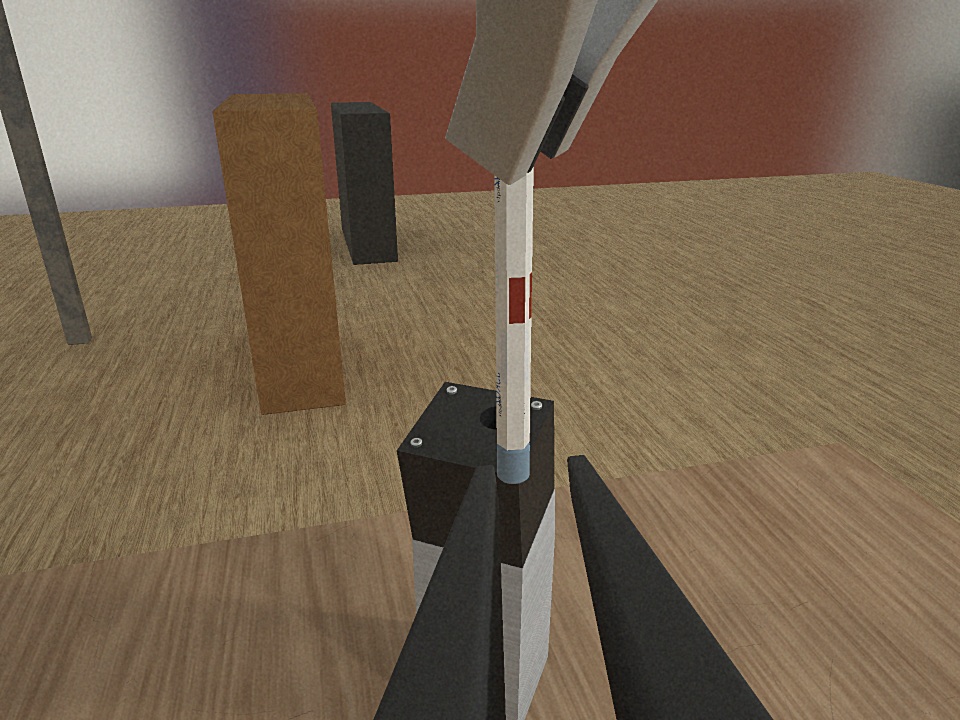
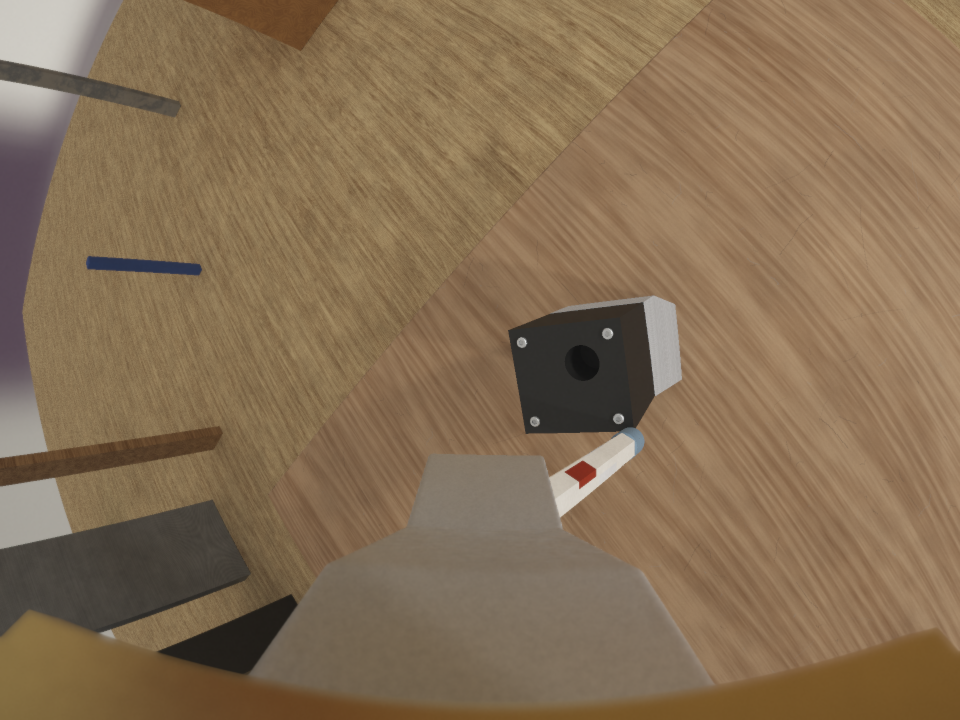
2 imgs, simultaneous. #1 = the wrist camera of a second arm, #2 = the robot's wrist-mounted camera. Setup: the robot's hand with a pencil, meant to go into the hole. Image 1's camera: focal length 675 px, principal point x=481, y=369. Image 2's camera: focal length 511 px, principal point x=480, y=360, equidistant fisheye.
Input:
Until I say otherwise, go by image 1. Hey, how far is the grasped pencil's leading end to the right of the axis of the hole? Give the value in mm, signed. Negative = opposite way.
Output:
4.1
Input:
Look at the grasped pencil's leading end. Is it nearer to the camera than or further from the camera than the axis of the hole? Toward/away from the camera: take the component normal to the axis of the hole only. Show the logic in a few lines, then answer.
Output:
Image 1: leading end at x=513, y=476, hole at x=498, y=417
Image 2: leading end at x=631, y=440, hole at x=581, y=363
Let g be the gap along the axis, d the offset away from image 1's camera, and s the offset to the right in image 1
s ≈ 4.1 mm
In image 1 it looks -20.1 mm out along the axis: 0.78 g + 0.63 d - 0.01 s = -20.1
In image 2 it looks 35.5 mm across the axis (down is positive): -0.99 d + 0.16 s = 35.5
Solving: g = 2.7 mm, d = -35.2 mm
Answer: nearer
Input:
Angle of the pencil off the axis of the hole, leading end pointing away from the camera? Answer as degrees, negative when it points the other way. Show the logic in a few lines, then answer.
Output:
If it were straight, the pencil would be seen about 46° from end-on
It's seen about 56° from end-on
Its rear end leans 56 - 46 = 10° further from the camera, so its leading end points nearer to the camera
Answer: -10
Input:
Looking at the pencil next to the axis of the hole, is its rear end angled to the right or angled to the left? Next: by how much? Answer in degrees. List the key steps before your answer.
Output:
Leading end at x=513, y=476
50 mm back along its center line: x=513, y=338
If it were straight, that would be at x=506, y=352
The difference has a component of 8.0 px to the right
At about 3.35 px/mm, that's 8.0 / 3.35 = 2.4 mm
Its rear end leans asin(2.4 / 50) = 3° that way, so its leading end points to the left
Answer: 3° right
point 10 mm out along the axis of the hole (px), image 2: x=573, y=369
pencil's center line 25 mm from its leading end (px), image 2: x=612, y=454
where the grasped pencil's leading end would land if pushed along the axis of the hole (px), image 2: x=632, y=438
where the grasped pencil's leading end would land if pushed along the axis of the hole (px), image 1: x=513, y=482
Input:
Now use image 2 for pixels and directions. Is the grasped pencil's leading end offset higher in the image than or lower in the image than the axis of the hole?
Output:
lower
